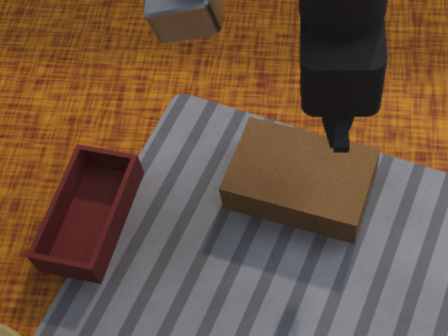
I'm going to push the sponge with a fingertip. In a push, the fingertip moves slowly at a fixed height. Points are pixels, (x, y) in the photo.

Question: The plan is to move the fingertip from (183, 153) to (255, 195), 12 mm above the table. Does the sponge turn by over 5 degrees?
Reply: Yes

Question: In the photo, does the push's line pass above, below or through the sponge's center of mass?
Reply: Below it

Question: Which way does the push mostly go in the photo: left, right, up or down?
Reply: right
